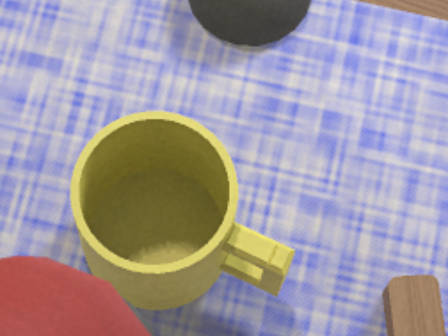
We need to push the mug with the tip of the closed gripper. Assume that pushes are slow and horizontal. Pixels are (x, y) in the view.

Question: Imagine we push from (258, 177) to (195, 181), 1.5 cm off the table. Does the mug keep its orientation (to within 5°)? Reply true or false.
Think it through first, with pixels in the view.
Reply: In the view, it goes mostly left.
The center of mass is at (168, 223). Projected to the push's height, it's at (169, 233).
The push's line passes above the center of mass.
Pushing left, above the center of mass, turns it counterclockwise.
Answer: false
